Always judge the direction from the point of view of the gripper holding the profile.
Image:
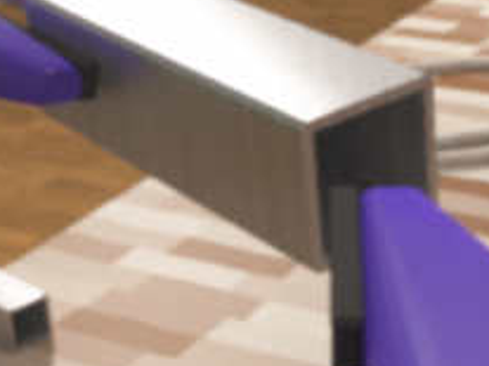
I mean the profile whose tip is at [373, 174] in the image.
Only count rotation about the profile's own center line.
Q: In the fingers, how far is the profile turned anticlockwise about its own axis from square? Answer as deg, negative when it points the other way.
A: -9.8
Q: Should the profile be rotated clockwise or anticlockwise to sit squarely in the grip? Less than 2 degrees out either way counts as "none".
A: anticlockwise
